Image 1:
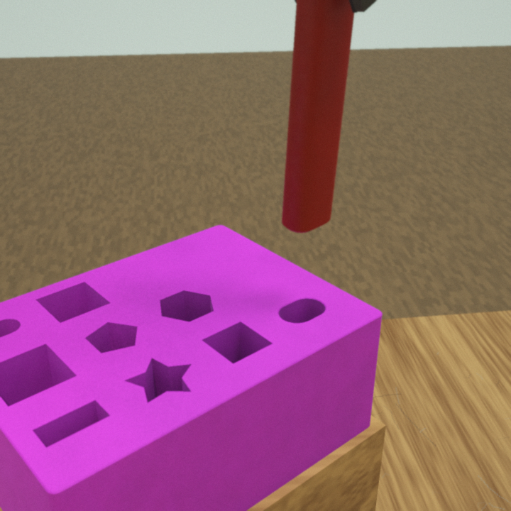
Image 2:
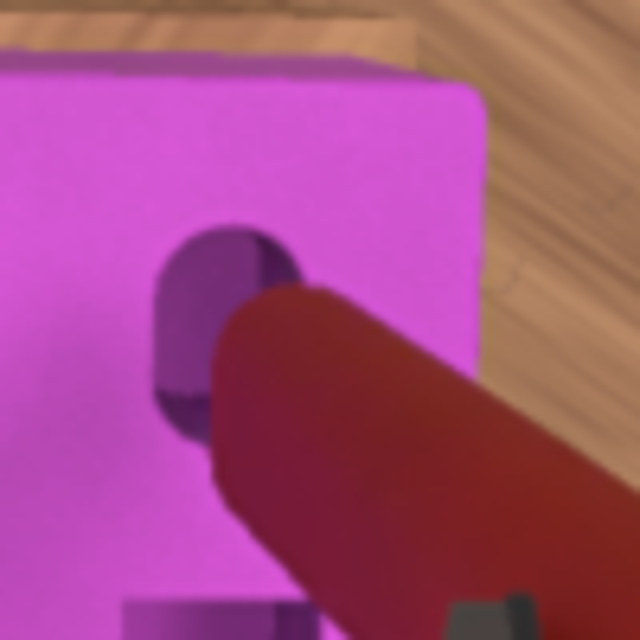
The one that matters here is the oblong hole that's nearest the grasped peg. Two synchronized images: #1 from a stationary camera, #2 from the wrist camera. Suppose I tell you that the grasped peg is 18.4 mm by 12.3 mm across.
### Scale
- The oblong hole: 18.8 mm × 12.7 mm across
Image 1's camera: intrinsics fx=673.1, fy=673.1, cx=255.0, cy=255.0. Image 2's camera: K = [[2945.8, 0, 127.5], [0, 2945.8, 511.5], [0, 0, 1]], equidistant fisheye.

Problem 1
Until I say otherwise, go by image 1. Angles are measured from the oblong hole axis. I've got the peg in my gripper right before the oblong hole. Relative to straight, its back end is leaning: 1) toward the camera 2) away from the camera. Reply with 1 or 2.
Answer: 1
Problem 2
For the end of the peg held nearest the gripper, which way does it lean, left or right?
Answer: right
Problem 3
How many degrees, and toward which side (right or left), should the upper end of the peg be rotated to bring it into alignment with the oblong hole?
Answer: 2° to the left
